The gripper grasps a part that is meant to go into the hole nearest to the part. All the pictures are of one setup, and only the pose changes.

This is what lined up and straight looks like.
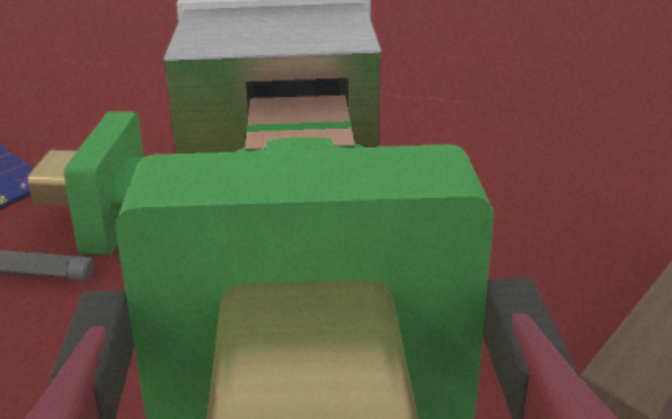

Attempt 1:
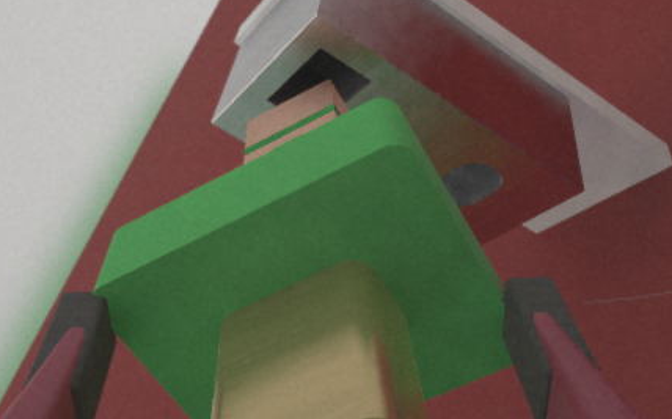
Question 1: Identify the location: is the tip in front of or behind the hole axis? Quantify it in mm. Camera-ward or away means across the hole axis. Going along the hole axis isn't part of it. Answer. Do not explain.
in front, 3 mm
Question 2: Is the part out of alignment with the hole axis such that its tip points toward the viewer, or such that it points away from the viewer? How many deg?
away, 20 degrees
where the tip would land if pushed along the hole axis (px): (311, 81)

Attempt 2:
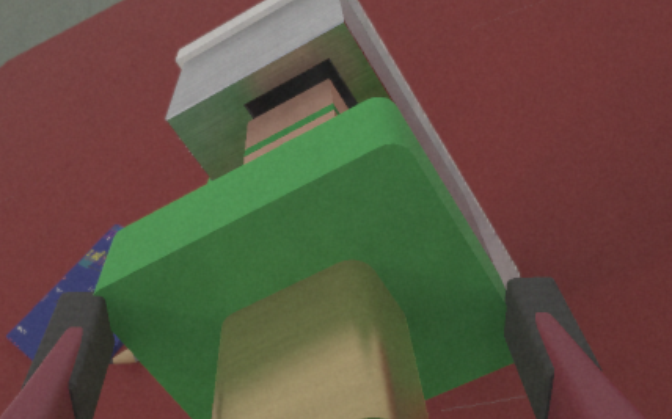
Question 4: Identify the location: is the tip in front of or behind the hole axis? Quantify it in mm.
in front, 1 mm
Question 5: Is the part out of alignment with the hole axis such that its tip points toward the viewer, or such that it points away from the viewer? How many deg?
0 degrees
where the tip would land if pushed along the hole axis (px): (301, 103)

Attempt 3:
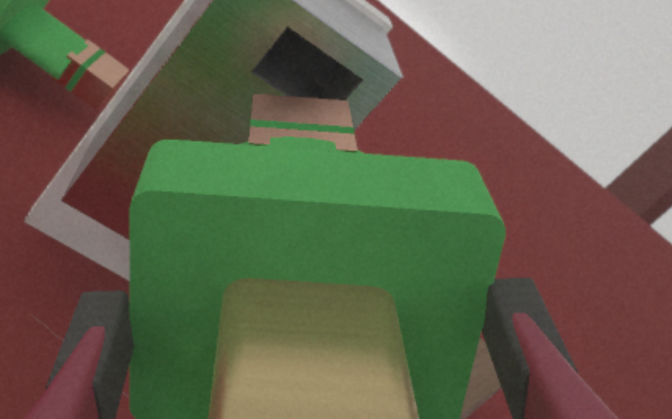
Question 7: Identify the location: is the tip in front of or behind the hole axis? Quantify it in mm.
behind, 4 mm
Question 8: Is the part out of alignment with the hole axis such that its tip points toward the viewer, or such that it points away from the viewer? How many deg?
0 degrees
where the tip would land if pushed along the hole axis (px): (296, 88)

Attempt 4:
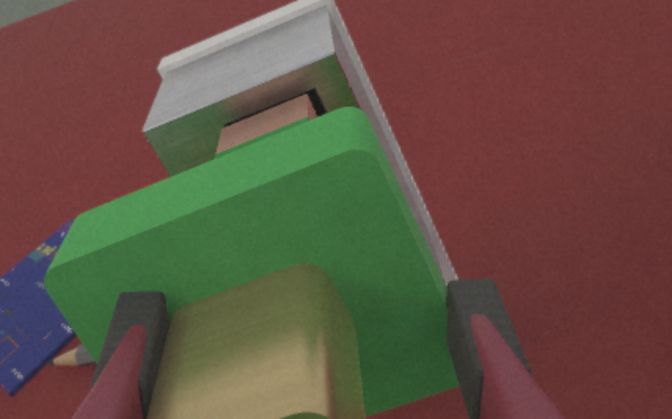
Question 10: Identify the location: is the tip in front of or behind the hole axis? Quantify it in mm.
in front, 3 mm
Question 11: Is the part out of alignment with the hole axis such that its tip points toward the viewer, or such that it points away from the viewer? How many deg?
away, 2 degrees
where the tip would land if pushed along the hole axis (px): (276, 122)

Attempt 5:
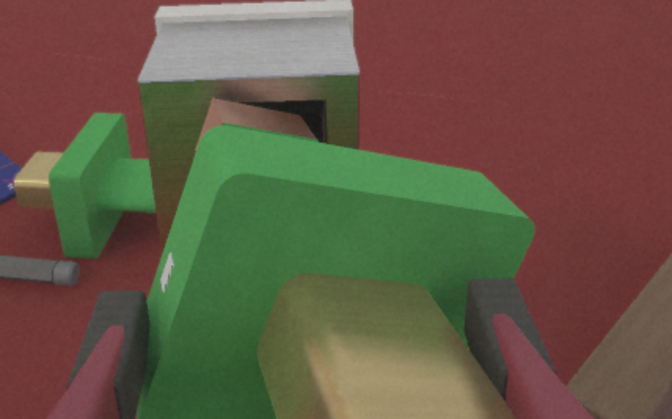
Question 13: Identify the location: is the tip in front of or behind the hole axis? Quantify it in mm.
in front, 2 mm
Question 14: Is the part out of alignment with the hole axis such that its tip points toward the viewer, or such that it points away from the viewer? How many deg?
away, 4 degrees
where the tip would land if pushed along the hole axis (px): (248, 122)

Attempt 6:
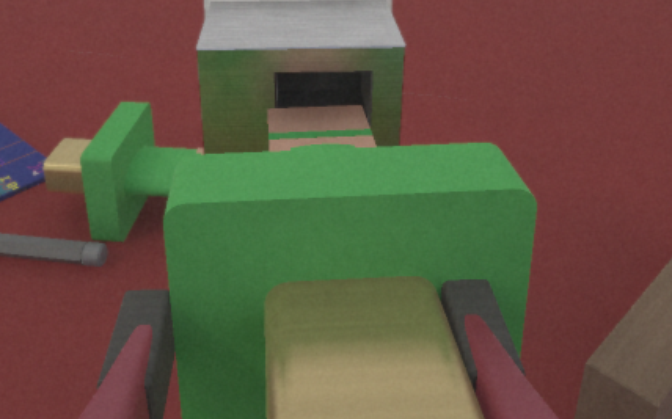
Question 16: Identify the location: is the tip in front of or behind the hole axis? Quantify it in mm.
behind, 2 mm
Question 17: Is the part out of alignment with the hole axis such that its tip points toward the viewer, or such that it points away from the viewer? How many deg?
away, 3 degrees
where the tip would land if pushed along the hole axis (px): (312, 106)

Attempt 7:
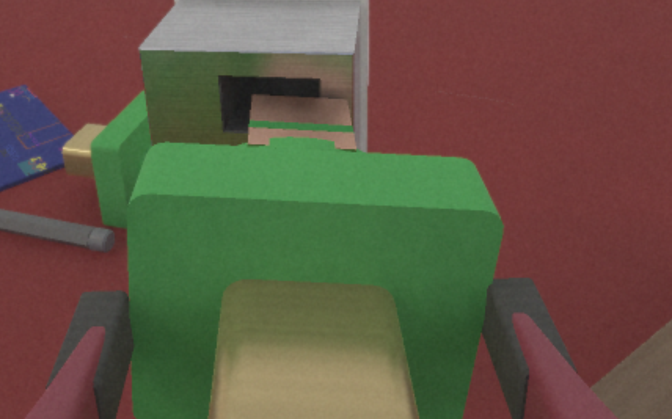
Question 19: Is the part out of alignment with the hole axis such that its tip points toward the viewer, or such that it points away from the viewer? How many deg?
away, 4 degrees
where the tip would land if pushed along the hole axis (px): (299, 114)
